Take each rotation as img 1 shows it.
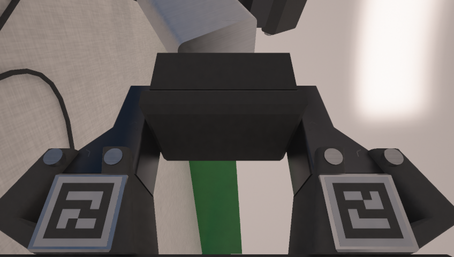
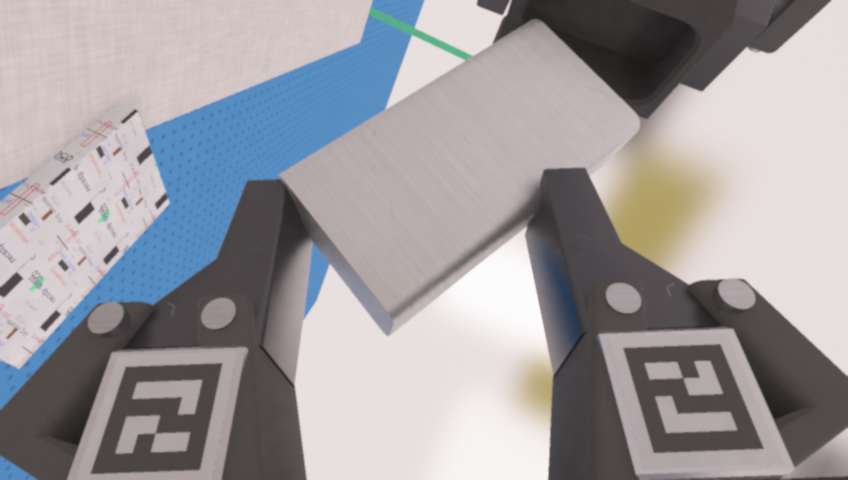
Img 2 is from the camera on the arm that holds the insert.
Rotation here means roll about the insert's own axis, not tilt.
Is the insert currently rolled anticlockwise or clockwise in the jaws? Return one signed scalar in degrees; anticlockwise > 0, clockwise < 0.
12
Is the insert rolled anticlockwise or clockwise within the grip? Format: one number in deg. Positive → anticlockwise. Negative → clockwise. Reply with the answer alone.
12
